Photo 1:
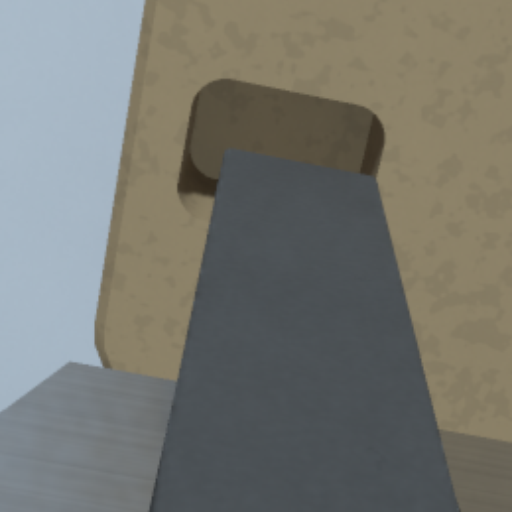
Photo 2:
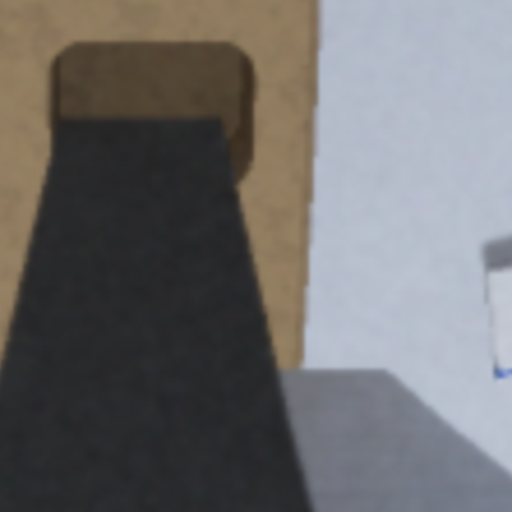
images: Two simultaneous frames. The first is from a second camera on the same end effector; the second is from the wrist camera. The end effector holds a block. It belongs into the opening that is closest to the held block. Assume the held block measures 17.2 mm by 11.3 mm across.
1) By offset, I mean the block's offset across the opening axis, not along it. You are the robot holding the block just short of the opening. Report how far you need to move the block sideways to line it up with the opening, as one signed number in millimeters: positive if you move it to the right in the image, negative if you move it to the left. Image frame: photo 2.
+1.4 mm

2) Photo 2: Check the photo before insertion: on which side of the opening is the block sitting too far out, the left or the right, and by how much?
The left, 1.4 mm
